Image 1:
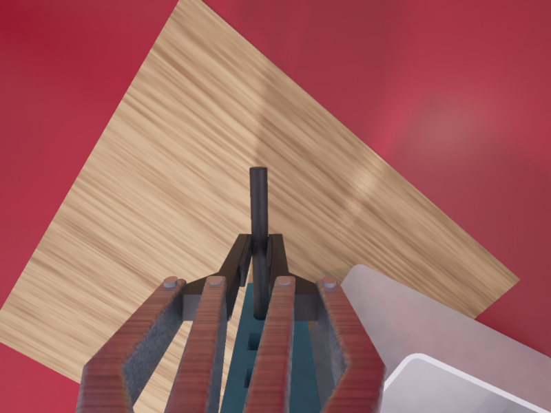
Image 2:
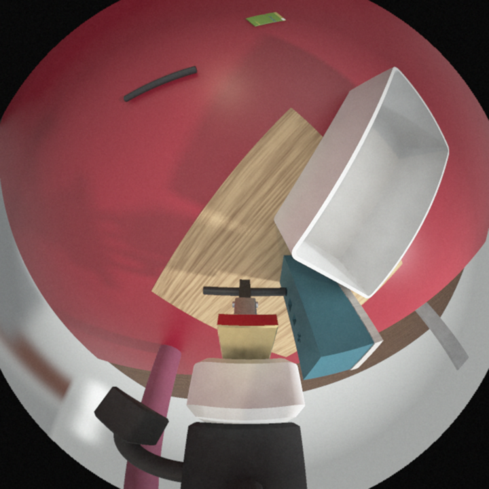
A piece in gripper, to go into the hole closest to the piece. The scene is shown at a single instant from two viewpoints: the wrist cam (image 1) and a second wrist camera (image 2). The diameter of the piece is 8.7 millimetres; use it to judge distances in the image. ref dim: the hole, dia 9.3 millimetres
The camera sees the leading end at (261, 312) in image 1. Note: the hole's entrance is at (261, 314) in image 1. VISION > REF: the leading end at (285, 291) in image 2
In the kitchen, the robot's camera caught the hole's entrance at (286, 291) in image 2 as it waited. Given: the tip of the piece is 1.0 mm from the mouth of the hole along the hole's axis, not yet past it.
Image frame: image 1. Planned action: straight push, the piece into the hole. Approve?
Yes. It's lined up and straight, so slide it straight in.
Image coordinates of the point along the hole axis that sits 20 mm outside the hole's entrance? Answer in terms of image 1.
(260, 283)
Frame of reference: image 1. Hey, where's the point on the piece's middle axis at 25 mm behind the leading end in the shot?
(260, 273)
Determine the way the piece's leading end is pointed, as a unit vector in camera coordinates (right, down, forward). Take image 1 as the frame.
[0.00, 0.97, 0.26]
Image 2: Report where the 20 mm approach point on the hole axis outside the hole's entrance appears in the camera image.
(266, 292)
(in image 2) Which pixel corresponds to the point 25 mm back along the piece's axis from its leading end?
(260, 292)
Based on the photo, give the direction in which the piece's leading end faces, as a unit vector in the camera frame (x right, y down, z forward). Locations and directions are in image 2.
[1.00, 0.02, 0.00]
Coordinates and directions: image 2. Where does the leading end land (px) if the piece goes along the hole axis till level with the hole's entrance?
(286, 291)
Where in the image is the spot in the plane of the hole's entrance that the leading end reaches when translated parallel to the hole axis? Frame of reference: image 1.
(261, 314)
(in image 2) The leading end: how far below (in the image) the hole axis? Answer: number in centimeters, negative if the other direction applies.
-0.02
